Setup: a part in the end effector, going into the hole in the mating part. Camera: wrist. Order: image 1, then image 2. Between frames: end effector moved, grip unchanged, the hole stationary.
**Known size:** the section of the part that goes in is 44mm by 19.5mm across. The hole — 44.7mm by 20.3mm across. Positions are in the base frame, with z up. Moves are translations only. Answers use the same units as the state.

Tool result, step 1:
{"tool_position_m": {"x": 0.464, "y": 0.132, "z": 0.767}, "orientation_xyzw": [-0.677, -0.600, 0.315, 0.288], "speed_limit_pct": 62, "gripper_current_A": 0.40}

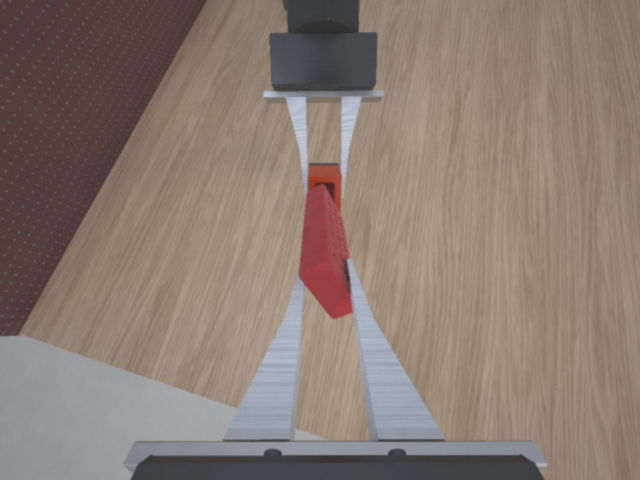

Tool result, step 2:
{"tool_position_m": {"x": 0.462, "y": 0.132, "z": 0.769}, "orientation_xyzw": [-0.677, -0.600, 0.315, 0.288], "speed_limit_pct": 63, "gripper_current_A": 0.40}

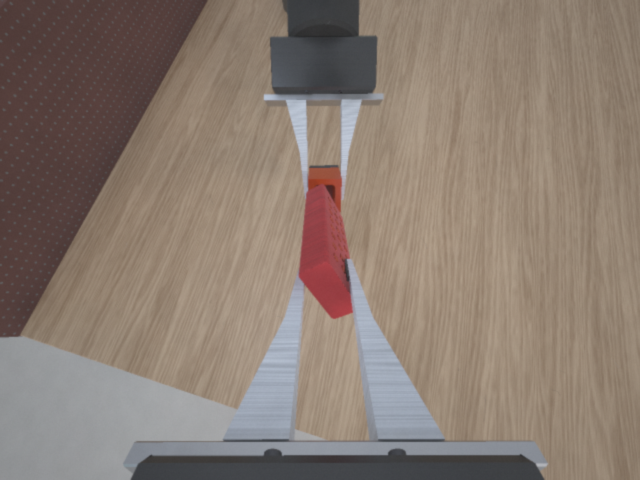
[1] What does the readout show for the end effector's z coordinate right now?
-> 0.769 m
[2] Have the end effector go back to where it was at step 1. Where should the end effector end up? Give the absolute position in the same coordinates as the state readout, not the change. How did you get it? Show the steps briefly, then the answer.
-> Now at {"x": 0.462, "y": 0.132, "z": 0.769}
Move by {"x": 0.002, "y": 0.000, "z": -0.002}
x: 0.462 + 0.002 = 0.464
y: 0.132 + 0.000 = 0.132
z: 0.769 - 0.002 = 0.767
Answer: {"x": 0.464, "y": 0.132, "z": 0.767}
